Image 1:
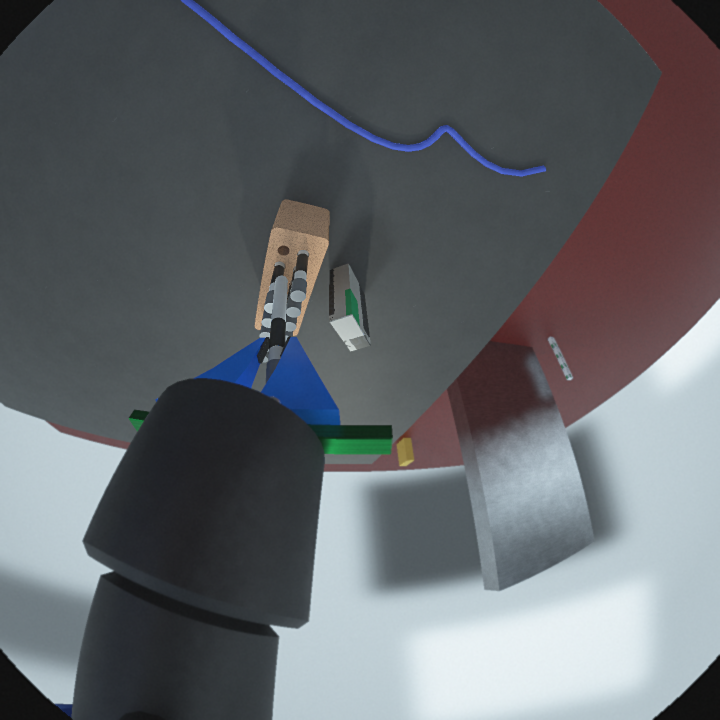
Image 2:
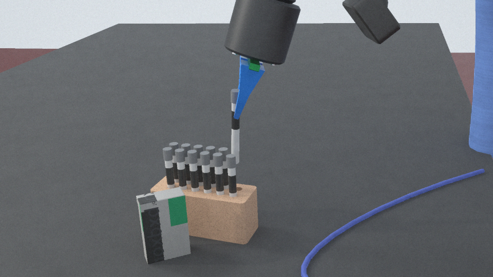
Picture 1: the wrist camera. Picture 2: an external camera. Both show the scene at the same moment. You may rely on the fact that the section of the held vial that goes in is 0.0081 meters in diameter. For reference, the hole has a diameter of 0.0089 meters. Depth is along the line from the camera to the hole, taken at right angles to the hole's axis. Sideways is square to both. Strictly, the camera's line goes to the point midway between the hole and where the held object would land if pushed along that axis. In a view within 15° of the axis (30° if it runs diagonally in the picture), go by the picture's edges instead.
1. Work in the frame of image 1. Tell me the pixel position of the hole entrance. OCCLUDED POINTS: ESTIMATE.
[283, 250]

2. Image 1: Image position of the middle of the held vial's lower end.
[281, 280]

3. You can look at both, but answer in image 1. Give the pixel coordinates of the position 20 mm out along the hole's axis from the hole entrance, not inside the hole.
[279, 267]

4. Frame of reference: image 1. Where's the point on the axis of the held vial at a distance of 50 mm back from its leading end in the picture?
[277, 336]

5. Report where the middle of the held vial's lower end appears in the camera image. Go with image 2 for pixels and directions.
[235, 162]

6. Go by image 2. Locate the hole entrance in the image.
[238, 188]

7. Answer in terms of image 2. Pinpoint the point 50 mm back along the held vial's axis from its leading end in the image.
[235, 119]

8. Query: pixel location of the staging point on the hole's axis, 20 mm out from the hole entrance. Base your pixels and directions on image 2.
[237, 172]

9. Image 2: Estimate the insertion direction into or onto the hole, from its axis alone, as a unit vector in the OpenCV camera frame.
[0.04, 0.93, 0.37]

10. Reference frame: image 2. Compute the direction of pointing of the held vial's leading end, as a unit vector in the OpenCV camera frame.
[-0.02, 0.89, 0.45]

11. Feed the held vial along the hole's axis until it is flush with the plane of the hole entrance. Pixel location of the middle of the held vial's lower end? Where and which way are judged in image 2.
[236, 190]

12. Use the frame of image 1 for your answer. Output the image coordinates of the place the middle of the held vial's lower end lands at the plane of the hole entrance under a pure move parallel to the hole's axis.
[287, 252]

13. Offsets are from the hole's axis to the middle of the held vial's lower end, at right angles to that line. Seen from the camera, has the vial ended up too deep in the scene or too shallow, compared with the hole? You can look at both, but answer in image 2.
Too shallow

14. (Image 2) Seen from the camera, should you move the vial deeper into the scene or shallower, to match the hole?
Deeper

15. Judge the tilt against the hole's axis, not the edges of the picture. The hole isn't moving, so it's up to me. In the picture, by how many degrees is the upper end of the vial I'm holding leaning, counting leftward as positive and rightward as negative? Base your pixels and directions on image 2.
-3°

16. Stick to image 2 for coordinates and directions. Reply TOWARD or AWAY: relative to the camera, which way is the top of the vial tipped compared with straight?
TOWARD

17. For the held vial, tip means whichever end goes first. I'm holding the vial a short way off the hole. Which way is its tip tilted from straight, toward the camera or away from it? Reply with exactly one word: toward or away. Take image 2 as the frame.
away

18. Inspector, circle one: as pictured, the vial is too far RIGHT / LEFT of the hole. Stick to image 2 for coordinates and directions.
Left

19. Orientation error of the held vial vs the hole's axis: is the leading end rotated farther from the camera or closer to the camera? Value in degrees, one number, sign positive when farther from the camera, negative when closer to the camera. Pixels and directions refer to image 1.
5
